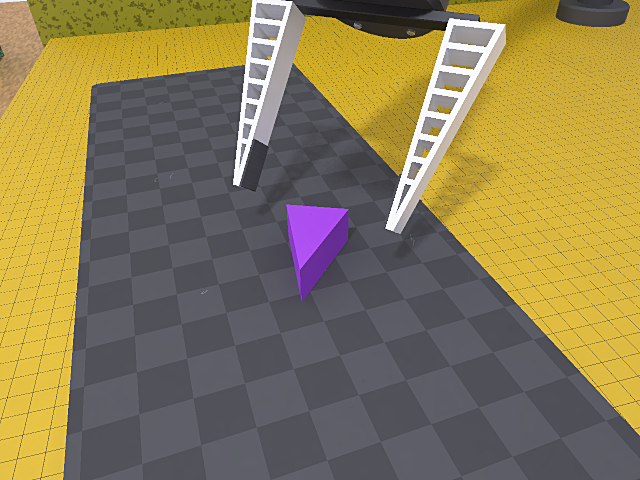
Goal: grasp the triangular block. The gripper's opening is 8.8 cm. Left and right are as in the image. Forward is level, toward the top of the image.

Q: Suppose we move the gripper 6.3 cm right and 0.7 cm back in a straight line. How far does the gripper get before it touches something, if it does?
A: All the way
